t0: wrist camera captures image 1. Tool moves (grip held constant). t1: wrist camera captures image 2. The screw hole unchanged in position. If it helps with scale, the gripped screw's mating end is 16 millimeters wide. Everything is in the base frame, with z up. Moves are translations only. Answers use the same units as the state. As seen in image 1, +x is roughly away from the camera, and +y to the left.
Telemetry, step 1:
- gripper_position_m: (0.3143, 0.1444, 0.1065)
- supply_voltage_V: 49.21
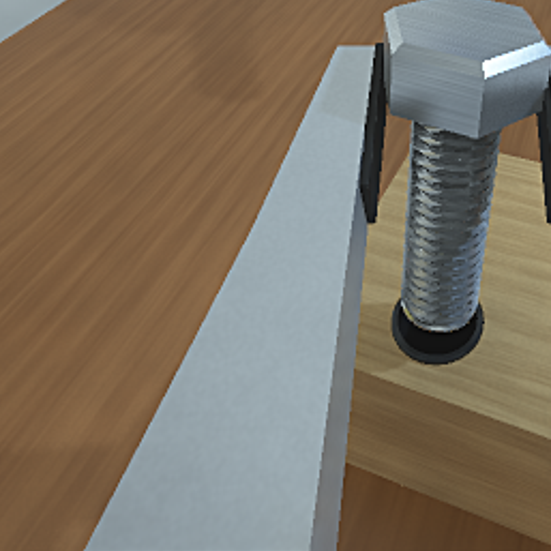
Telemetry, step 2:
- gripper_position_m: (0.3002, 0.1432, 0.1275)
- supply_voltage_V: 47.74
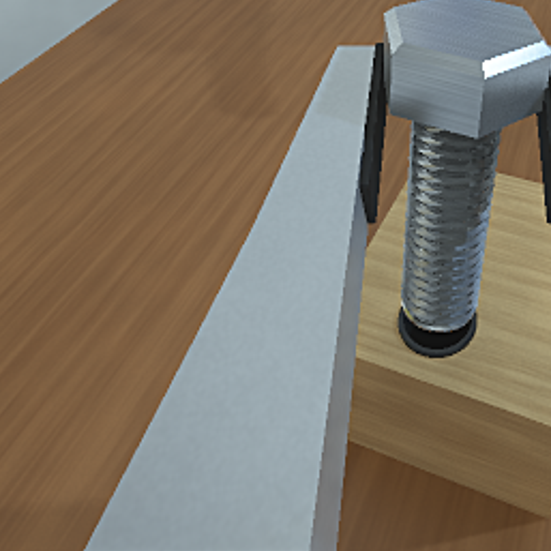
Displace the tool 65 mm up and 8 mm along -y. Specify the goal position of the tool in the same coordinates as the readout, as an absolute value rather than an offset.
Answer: (0.3002, 0.1352, 0.1925)
